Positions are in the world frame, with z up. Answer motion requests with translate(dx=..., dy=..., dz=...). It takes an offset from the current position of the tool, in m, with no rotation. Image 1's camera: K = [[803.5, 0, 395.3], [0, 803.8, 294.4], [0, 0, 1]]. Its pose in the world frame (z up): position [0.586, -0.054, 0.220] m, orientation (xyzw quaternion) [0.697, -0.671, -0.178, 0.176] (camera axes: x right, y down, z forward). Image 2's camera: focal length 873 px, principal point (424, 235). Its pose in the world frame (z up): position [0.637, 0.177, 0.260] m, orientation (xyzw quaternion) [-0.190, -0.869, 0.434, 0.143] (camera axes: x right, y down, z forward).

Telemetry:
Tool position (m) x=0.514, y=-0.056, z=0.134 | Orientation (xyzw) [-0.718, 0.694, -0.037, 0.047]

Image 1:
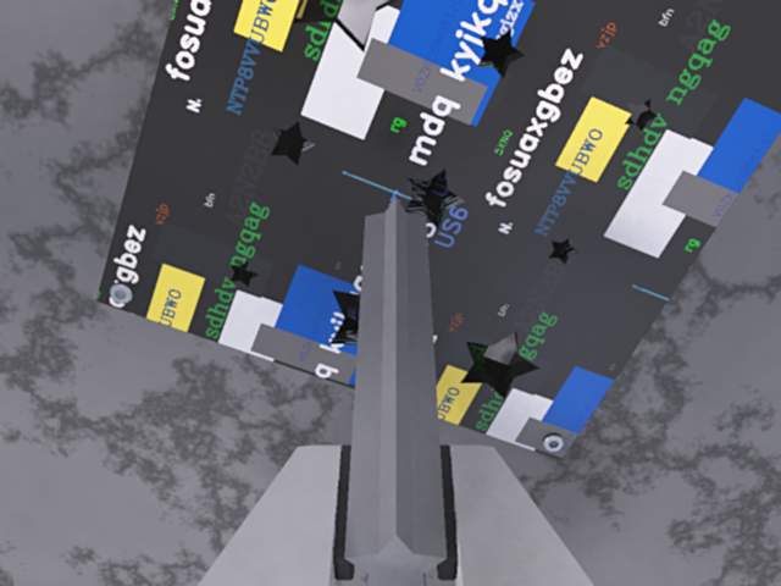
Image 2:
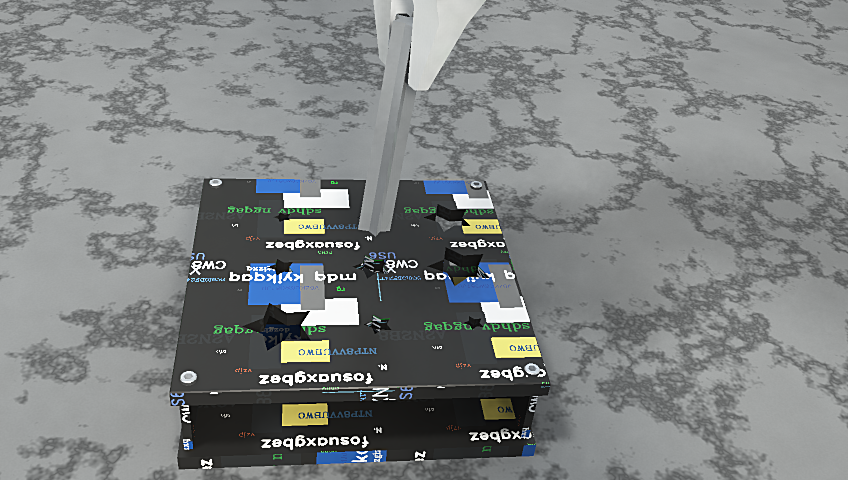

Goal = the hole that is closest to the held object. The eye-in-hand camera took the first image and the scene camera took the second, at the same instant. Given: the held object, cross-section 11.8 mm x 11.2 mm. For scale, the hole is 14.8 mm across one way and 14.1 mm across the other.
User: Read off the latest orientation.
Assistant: [-0.718, 0.694, -0.037, 0.047]
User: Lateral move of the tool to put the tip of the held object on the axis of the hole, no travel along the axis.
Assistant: translate(dx=-0.005, dy=-0.008, dz=0.000)
